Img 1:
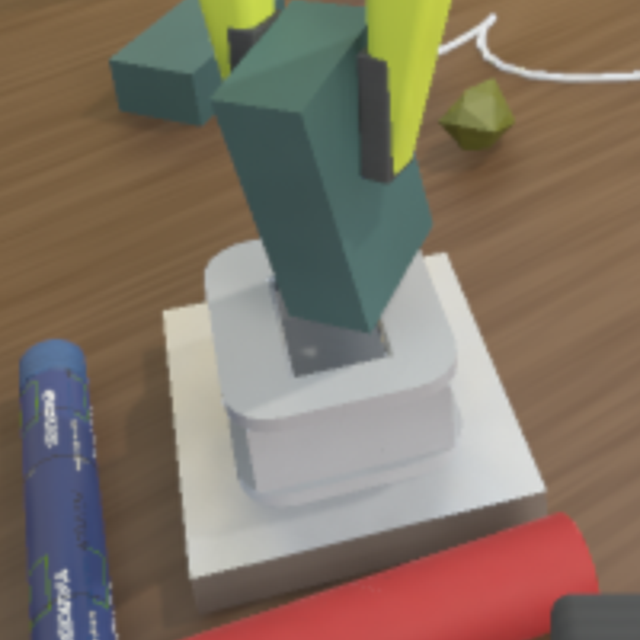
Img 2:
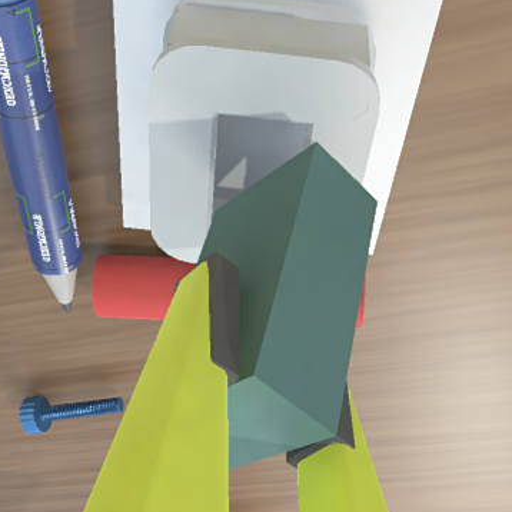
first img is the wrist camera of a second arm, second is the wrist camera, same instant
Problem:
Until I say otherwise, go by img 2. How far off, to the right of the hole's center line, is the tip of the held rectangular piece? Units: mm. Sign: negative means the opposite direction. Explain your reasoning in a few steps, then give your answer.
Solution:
Leading end at (293, 205), hole at (255, 182)
Gap along the axis ≈ 8.8 mm
Pushed straight in, it lands at (295, 181)
Its miss has a component of 39.0 px right
Scale that way ≈ 4.45 px/mm
Offset = 39.0 / 4.45 = 8.8 mm
Answer: 8.8
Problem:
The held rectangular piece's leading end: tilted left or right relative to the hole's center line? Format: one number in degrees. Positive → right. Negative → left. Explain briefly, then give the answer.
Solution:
Leading end at (293, 205)
50 mm back along its center line: (241, 395)
If it were straight, that would be at (285, 387)
The difference has a component of 42.3 px left
At about 5.7 px/mm, that's 42.3 / 5.7 = 7.4 mm
Its tail end leans asin(7.4 / 50) = 9° that way, so its leading end points right
Answer: 9
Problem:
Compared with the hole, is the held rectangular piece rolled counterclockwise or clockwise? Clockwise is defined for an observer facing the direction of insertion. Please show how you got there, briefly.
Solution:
Across its leading end, its midline runs from (262, 177) to (323, 232)
Matched to the hole, that would run from (251, 196) to (337, 214)
So it's rolled about 39° clockwise
Answer: clockwise
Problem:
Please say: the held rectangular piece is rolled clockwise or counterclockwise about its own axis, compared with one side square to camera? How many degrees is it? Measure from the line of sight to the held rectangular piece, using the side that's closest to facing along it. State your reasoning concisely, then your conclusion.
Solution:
Across its leading end, its midline runs from (262, 177) to (323, 232)
Square to the camera, that would run from (251, 194) to (336, 217)
So it's rolled about 34° clockwise
Answer: clockwise, 34 degrees
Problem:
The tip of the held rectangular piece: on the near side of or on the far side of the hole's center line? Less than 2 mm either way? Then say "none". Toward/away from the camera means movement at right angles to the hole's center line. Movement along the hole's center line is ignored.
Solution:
none
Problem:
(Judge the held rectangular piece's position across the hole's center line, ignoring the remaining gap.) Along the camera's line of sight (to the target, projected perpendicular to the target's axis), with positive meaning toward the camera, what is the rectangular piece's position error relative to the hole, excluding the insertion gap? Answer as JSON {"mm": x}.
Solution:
{"mm": 1.1}
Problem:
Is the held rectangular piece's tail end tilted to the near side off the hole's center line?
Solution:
no
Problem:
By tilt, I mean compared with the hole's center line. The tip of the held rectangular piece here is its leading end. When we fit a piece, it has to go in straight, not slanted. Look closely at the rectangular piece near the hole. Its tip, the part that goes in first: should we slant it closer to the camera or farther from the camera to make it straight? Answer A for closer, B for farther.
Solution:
B
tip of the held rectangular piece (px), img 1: (362, 269)
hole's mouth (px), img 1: (327, 314)
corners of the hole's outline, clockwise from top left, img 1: (272, 278), (358, 261), (387, 353), (293, 374)
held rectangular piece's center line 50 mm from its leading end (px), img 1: (305, 83)
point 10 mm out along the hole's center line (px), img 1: (322, 277)
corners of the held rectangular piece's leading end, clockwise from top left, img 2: (215, 210), (316, 141), (378, 201), (274, 259)
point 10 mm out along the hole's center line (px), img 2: (252, 210)
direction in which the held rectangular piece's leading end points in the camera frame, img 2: [0.23, -0.77, 0.59]
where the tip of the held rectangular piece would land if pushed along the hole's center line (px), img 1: (366, 301)
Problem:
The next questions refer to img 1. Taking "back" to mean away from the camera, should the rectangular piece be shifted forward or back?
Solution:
forward
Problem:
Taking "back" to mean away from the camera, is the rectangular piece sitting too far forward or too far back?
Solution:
too far back
